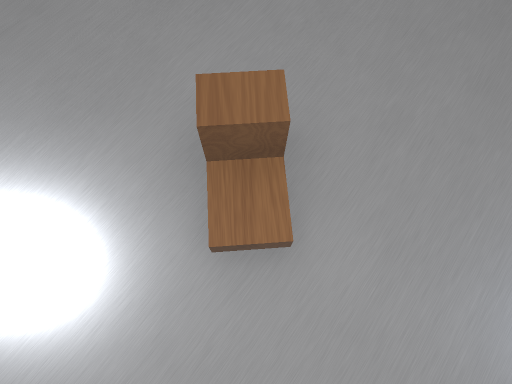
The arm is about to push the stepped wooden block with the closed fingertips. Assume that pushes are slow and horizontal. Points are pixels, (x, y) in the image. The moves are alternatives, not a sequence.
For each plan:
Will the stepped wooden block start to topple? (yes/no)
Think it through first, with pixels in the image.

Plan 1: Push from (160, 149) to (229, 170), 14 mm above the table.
Center of mass: (244, 150)
The push is 14 mm up, and the edge of the base is 28 mm past the center of mass.
Tipping takes table friction over about 2.0, and most tables have less.
Answer: no

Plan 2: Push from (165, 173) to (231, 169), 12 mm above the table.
Center of mass: (244, 150)
The push is 12 mm up, and the edge of the base is 24 mm past the center of mass.
Tipping takes table friction over about 2.0, and most tables have less.
Answer: no

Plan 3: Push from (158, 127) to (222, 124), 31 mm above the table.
Center of mass: (244, 150)
The push is 31 mm up, and the edge of the base is 25 mm past the center of mass.
Tipping takes table friction over about 0.8, and most tables have less.
Answer: no

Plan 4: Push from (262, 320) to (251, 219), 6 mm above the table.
Center of mass: (244, 150)
The push is 6 mm up, and the edge of the base is 29 mm past the center of mass.
Tipping takes table friction over about 4.8, and most tables have less.
Answer: no

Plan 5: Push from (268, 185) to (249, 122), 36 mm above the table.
Center of mass: (244, 150)
The push is 36 mm up, and the edge of the base is 31 mm past the center of mass.
Tipping takes table friction over about 0.9, and most tables have less.
Answer: no
